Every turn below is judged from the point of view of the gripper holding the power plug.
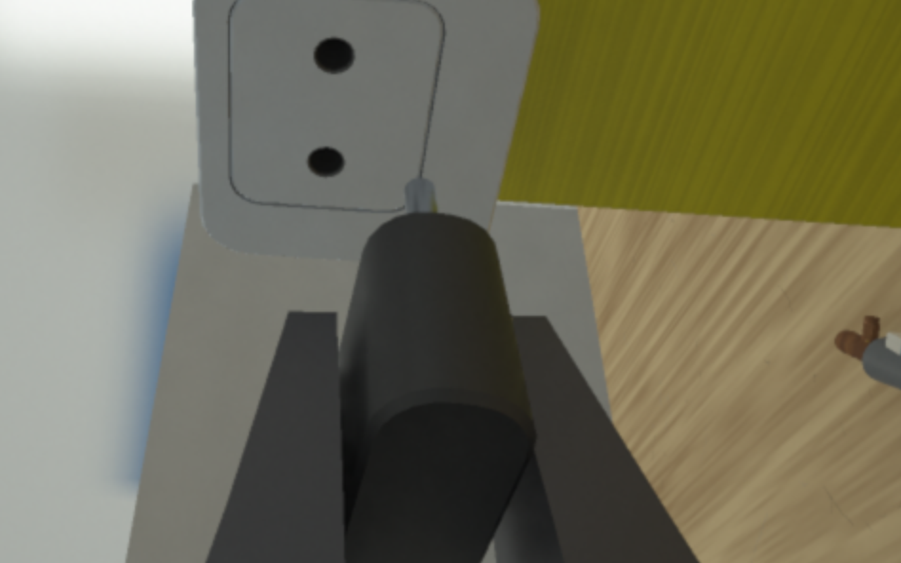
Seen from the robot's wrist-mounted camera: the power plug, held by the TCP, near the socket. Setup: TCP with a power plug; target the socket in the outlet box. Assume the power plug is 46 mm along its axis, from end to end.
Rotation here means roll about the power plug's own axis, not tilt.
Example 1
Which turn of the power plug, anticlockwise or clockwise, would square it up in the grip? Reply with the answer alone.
anticlockwise
